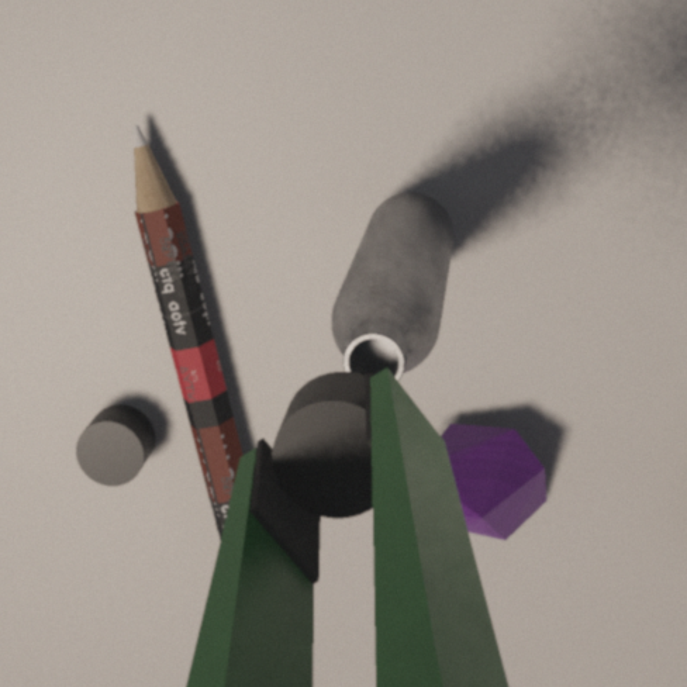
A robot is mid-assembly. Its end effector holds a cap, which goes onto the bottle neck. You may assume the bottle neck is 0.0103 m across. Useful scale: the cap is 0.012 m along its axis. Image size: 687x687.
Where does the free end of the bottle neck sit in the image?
[373, 362]
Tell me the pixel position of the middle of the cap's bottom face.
[344, 427]
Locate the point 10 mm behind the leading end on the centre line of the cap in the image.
[336, 455]
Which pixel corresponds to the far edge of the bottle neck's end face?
[365, 391]
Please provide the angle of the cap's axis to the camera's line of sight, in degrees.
22.4°
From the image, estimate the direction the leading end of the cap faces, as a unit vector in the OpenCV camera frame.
[0.11, -0.27, 0.96]
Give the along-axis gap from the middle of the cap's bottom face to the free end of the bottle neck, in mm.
37 mm
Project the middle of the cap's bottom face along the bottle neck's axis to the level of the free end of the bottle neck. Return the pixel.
[370, 343]
